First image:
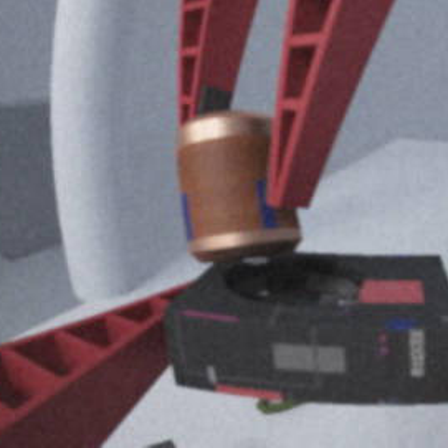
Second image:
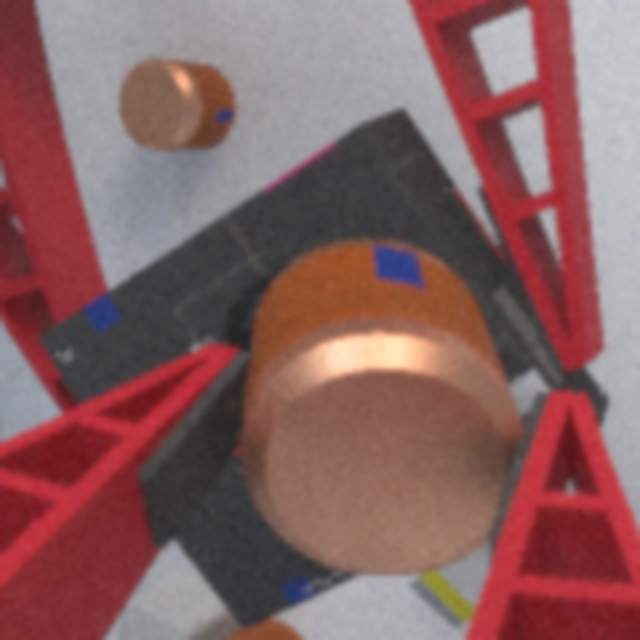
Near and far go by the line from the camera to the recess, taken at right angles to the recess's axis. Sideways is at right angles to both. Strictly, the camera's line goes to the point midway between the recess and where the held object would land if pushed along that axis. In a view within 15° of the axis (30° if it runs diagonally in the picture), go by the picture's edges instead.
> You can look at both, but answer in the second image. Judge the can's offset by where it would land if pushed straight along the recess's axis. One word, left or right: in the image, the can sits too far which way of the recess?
right

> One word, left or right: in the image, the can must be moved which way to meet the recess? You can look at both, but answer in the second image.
left

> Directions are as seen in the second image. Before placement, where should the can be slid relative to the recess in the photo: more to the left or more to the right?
It should be slid more to the left.

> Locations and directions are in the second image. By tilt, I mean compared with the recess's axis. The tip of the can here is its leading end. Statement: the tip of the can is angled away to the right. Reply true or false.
false

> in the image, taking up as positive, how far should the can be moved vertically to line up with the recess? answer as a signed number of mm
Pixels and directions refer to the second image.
-8.0 mm

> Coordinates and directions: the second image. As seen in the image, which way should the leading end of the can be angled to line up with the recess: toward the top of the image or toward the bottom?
bottom
